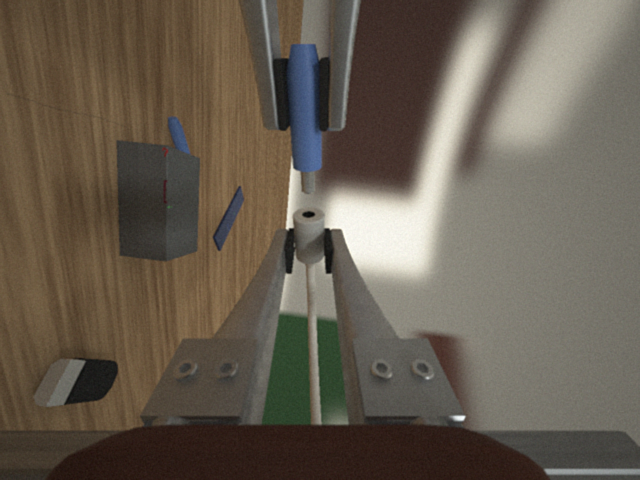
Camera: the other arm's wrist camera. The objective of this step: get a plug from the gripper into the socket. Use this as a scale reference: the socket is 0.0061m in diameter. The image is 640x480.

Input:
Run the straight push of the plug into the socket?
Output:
Yes. It's lined up and straight, so push it straight in.
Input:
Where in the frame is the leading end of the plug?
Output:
x=308, y=192
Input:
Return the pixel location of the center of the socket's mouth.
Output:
x=308, y=214
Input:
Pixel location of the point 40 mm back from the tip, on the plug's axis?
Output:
x=304, y=77
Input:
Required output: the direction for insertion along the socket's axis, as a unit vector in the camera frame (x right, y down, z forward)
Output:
[0.02, 0.78, 0.63]
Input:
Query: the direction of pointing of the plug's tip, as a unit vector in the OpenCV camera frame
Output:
[0.02, 0.78, 0.62]
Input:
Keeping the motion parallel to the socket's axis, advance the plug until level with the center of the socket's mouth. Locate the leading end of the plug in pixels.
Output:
x=308, y=214
